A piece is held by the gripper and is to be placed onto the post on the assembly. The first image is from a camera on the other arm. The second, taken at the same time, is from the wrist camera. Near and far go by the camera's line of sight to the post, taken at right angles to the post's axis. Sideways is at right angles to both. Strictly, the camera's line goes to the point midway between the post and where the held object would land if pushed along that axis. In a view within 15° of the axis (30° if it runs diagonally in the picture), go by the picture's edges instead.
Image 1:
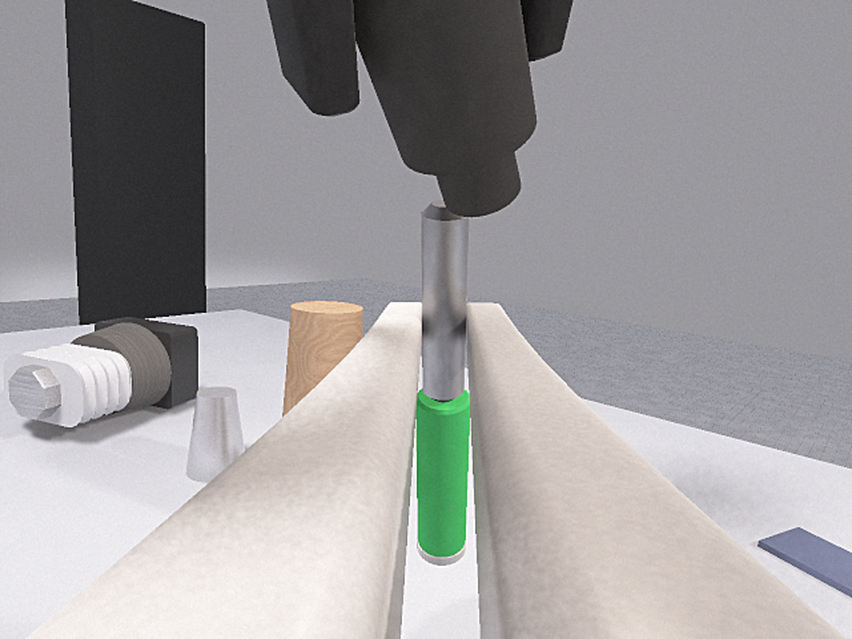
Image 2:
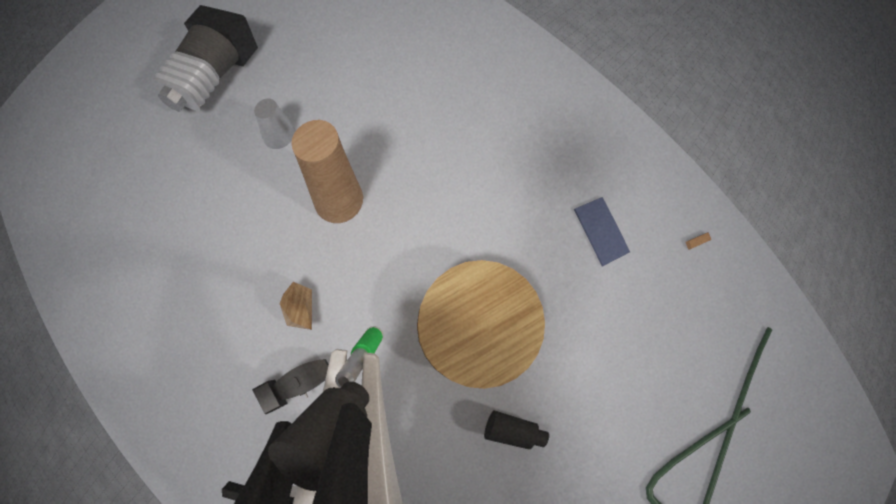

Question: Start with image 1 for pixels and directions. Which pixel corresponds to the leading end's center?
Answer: (482, 194)
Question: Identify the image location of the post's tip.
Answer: (445, 203)
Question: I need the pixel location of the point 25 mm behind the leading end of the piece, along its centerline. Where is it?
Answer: (438, 24)
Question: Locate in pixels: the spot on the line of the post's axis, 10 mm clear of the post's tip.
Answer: (446, 137)
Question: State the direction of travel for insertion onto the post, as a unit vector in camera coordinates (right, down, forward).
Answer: [0.00, 0.89, 0.46]
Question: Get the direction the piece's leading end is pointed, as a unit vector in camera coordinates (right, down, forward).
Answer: [0.28, 0.68, 0.67]
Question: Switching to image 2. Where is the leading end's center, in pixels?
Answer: (356, 393)
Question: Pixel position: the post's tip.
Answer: (343, 381)
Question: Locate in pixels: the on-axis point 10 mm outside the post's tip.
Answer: (337, 391)
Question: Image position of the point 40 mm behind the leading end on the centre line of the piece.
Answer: (299, 463)
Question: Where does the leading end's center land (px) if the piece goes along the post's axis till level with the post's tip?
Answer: (357, 391)
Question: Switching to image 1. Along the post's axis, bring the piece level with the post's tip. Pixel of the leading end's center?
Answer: (482, 209)
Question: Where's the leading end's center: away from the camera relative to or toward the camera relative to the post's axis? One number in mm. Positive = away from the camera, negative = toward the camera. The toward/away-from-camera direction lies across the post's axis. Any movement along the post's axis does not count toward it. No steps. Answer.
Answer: -3.0
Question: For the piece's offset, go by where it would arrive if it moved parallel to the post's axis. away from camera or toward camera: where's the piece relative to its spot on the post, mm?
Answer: toward camera, 3.0 mm
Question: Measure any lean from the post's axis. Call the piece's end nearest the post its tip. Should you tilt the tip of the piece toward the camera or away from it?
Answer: toward
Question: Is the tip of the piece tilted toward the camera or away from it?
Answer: away
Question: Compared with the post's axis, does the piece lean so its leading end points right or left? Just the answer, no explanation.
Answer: right
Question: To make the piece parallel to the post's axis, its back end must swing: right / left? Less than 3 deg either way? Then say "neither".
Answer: right
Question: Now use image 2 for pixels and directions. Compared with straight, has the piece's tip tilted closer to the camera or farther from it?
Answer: Closer to the camera.
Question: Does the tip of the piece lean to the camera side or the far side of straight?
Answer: It leans to the camera side, by 23°.
